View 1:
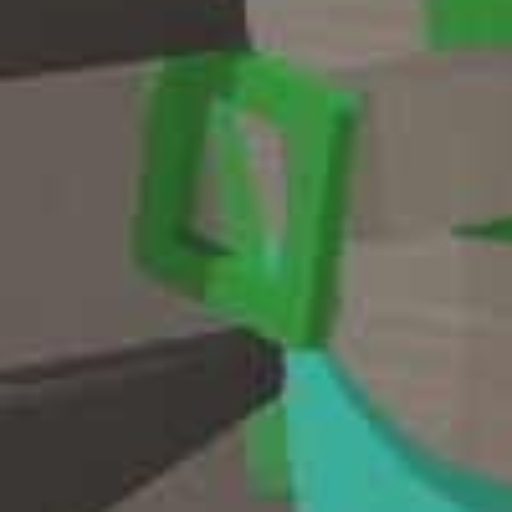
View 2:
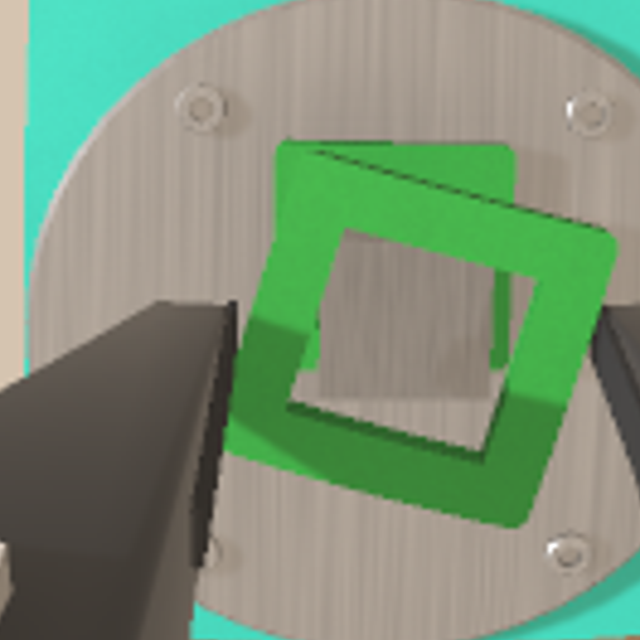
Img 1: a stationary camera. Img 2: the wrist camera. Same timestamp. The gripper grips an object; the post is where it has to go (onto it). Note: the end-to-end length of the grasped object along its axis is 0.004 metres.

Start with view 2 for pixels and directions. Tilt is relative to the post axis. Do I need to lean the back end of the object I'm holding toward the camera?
No.
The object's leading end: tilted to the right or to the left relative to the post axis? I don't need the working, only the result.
right
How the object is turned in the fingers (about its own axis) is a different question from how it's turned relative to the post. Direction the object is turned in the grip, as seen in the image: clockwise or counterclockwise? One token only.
clockwise
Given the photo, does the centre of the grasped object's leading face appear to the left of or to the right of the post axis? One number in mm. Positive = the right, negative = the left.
+0.4
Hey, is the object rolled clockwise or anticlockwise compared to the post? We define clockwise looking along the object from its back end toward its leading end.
clockwise
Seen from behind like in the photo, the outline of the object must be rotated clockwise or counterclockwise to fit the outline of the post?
counterclockwise
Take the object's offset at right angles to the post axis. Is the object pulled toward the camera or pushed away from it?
pulled
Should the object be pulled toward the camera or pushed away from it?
pushed
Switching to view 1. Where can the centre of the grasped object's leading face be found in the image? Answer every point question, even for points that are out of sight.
(257, 182)
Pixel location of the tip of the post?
(331, 163)
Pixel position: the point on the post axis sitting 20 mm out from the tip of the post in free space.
(192, 193)
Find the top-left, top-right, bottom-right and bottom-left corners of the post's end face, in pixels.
(274, 82), (373, 92), (388, 245), (290, 231)
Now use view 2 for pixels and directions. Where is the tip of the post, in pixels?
(406, 322)
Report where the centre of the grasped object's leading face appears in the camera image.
(413, 338)
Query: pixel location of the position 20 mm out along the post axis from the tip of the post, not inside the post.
(419, 383)
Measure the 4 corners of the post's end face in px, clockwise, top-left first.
(321, 240), (494, 241), (488, 400), (317, 399)
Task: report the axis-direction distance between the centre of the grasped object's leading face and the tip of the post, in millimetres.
12.3
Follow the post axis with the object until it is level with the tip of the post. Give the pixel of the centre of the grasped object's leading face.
(406, 305)
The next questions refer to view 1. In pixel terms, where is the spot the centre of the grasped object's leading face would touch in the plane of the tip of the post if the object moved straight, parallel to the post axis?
(342, 164)
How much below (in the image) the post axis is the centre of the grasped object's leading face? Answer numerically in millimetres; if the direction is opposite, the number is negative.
+0.4
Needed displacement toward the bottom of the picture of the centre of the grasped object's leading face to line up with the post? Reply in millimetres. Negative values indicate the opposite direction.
-0.4
